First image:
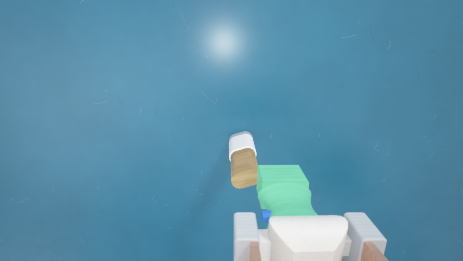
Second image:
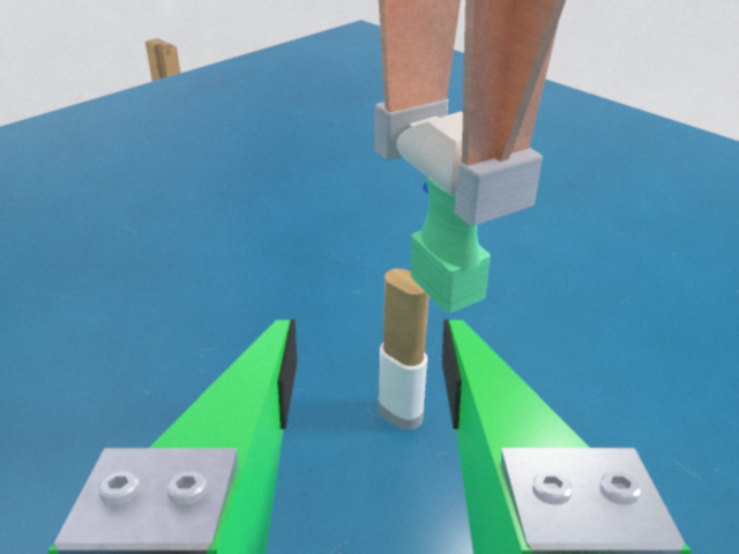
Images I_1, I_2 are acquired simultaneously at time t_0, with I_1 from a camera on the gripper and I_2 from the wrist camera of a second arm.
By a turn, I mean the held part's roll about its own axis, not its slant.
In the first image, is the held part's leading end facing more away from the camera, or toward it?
Away
